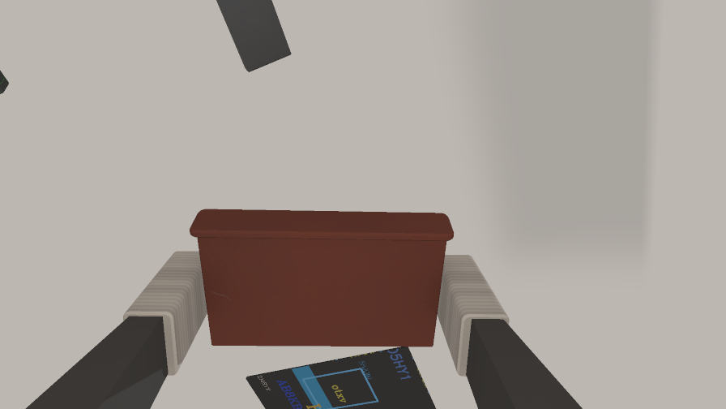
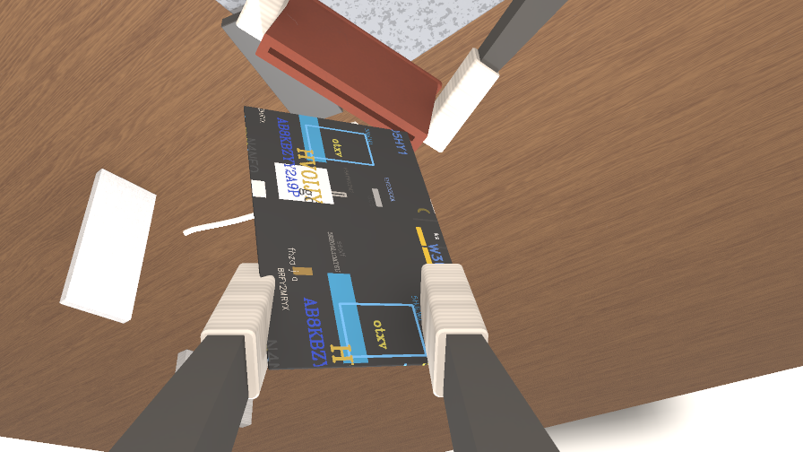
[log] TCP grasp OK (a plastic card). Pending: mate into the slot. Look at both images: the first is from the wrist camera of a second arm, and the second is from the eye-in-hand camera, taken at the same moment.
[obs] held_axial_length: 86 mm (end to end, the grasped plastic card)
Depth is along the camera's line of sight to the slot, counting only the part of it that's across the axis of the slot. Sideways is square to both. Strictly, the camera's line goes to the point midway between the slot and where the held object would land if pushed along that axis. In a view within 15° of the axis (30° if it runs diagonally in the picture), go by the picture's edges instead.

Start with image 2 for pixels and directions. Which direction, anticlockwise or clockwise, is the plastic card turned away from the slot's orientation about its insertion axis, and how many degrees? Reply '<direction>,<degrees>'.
anticlockwise,10
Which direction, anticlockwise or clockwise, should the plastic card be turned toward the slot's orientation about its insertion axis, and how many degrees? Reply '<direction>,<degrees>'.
clockwise,10
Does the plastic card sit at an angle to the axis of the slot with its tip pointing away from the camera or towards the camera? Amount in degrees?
0°
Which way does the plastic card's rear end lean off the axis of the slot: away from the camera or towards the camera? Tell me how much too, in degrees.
0°
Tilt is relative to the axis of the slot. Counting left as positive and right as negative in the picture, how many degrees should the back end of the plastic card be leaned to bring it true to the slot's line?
23°
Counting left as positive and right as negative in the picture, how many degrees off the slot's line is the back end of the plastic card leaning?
-23°
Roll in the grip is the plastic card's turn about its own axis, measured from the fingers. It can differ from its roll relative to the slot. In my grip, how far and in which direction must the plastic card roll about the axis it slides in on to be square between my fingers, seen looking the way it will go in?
20° counterclockwise
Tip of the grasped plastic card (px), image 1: (322, 362)
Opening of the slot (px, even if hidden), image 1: (323, 335)
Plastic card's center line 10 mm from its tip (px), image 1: (335, 385)
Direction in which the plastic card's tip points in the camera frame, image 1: [-0.36, -0.83, -0.41]
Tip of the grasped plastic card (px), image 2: (330, 120)
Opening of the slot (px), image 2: (344, 96)
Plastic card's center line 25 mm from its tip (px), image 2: (343, 176)
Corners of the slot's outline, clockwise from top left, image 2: (270, 47), (414, 136), (411, 141), (268, 52)
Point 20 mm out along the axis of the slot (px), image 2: (329, 128)
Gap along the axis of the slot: 12.7 mm
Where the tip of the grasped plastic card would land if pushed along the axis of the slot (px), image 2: (339, 100)
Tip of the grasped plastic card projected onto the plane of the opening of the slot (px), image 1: (322, 329)
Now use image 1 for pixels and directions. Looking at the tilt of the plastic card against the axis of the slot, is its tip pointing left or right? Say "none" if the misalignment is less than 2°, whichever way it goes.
Left
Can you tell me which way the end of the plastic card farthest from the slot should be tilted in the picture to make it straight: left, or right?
Left
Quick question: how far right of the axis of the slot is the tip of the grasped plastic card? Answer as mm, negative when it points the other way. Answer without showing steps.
-0.4
